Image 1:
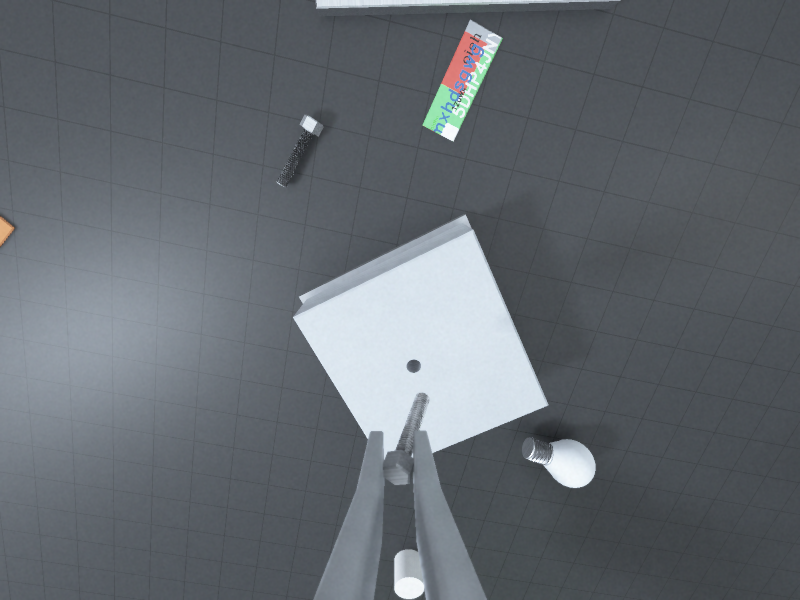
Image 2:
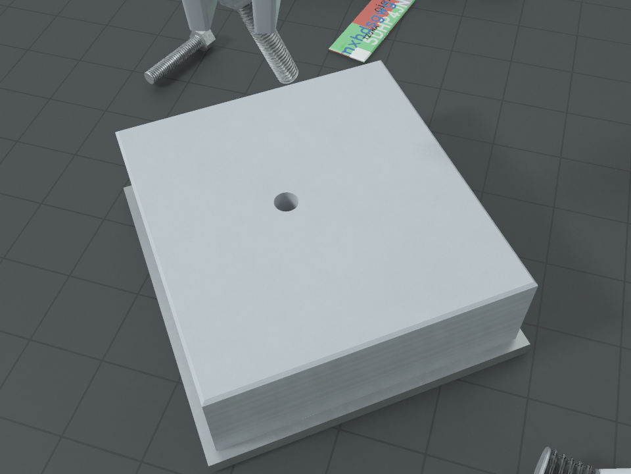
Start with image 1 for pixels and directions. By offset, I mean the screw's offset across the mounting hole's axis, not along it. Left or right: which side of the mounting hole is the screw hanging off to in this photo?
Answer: right
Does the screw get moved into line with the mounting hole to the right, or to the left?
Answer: left
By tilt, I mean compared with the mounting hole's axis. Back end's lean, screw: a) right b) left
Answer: b
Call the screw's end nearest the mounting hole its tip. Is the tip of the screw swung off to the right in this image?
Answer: Yes.
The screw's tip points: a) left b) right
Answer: b
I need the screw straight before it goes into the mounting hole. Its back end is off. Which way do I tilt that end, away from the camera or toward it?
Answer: Toward the camera.
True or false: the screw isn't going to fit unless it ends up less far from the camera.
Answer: False
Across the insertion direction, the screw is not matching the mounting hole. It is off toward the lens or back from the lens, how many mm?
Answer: Toward the lens, 7.8 mm.
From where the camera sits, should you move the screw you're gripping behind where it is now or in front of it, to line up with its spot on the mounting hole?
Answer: Behind
